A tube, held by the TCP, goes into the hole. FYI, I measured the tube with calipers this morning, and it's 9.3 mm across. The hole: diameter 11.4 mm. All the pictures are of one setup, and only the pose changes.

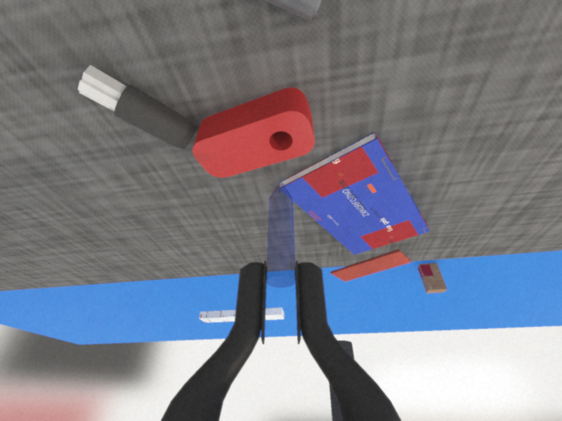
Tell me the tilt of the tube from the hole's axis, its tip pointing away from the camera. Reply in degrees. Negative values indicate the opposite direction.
0

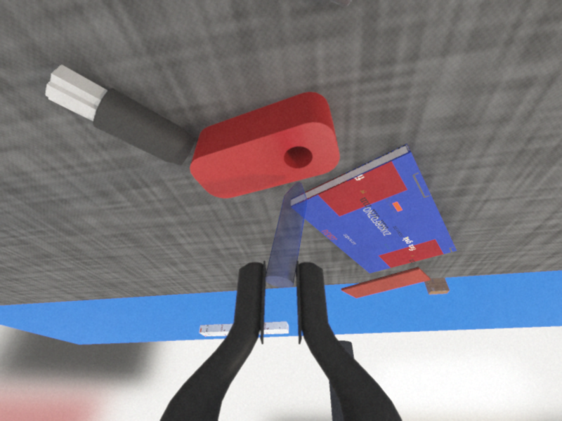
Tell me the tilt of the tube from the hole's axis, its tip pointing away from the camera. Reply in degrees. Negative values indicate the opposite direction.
-1

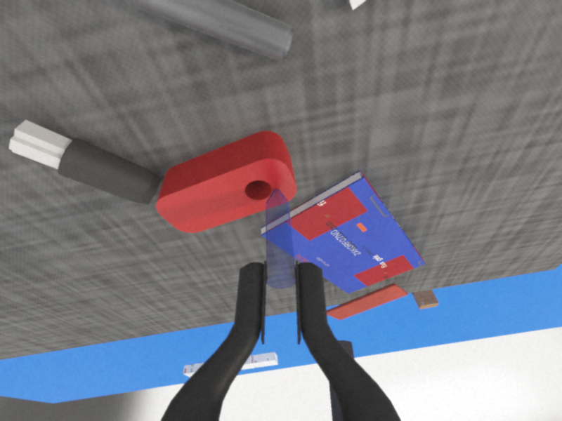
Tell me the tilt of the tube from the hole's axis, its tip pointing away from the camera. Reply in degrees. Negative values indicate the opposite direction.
0

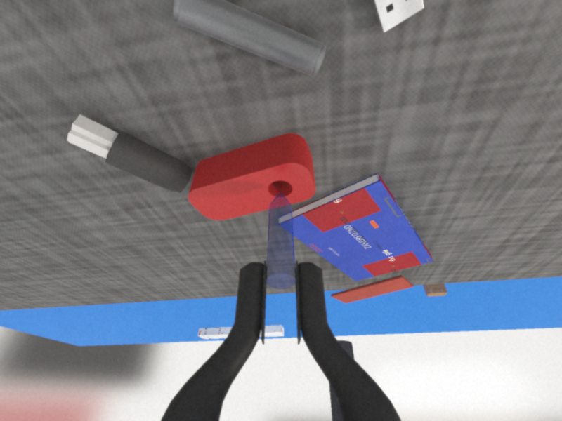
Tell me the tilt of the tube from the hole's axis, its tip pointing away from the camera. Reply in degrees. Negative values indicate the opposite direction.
9

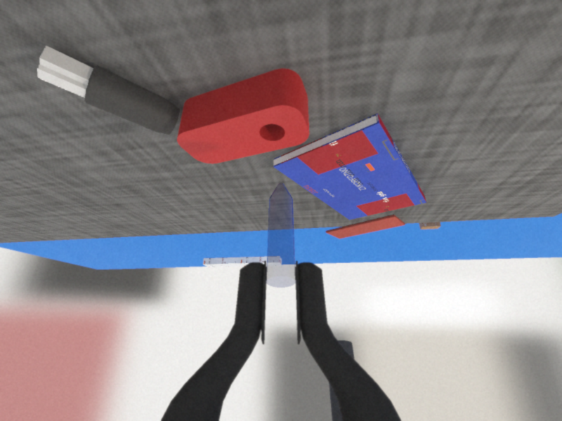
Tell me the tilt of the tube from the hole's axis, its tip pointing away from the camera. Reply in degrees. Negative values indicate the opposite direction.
14

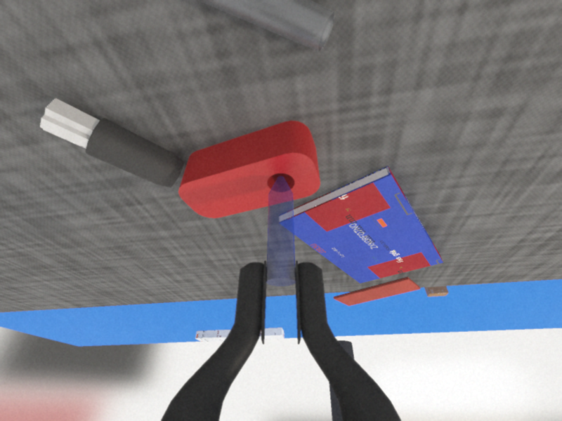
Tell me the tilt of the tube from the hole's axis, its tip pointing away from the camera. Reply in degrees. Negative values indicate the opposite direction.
-6

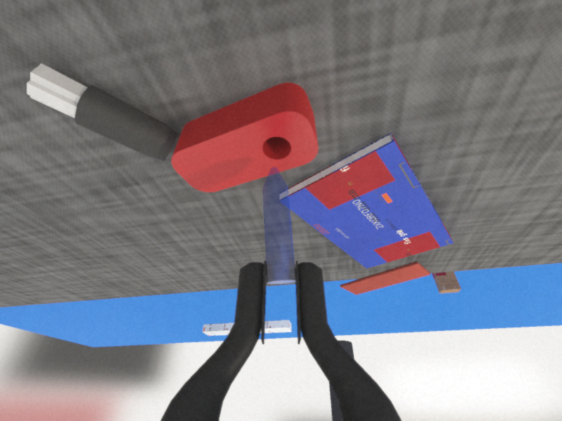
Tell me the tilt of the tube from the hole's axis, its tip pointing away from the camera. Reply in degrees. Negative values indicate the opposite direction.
-16

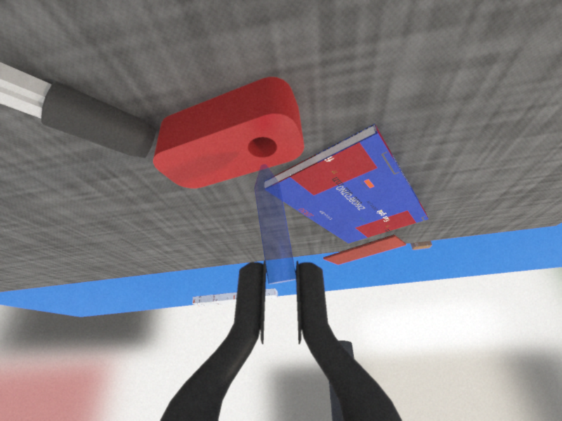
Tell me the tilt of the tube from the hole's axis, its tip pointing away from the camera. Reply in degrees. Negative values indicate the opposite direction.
-12
